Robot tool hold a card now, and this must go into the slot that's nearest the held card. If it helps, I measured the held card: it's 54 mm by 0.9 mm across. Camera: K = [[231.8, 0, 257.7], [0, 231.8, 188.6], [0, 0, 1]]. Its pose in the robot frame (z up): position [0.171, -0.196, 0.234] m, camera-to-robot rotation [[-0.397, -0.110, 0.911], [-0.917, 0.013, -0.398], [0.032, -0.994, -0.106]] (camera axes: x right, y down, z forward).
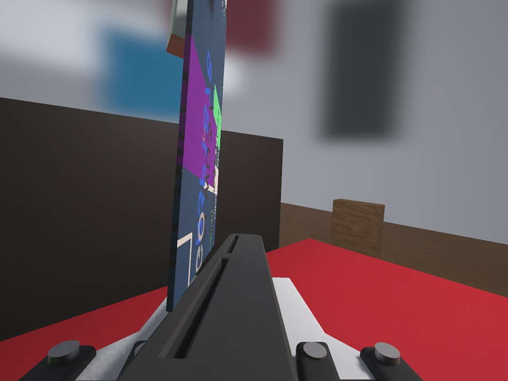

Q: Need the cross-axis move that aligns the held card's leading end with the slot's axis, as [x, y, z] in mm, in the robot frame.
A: [-1.2, -2.7, -0.1]

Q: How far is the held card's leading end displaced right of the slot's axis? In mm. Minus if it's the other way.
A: -2.9

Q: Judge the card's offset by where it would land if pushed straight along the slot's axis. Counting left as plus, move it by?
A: -2.9 mm

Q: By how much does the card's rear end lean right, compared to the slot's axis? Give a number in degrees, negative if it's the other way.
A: 0

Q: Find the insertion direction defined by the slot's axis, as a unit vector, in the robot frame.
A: [-0.15, 0.09, -0.98]

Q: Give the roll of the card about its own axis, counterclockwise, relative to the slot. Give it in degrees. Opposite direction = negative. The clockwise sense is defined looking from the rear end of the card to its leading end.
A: 4

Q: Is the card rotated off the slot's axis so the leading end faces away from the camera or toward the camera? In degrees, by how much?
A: 0 degrees

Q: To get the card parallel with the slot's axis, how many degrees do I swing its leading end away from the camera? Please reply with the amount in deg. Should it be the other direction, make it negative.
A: 0
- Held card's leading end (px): (201, 262)
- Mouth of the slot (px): (211, 282)
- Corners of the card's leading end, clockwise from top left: (211, 245), (213, 245), (175, 308), (168, 308)
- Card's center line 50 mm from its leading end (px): (212, 70)
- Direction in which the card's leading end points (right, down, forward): [-0.04, 1.00, -0.07]
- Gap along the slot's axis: 4.7 mm
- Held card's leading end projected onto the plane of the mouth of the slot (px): (200, 282)
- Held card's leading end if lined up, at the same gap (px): (213, 263)
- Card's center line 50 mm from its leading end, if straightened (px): (214, 70)
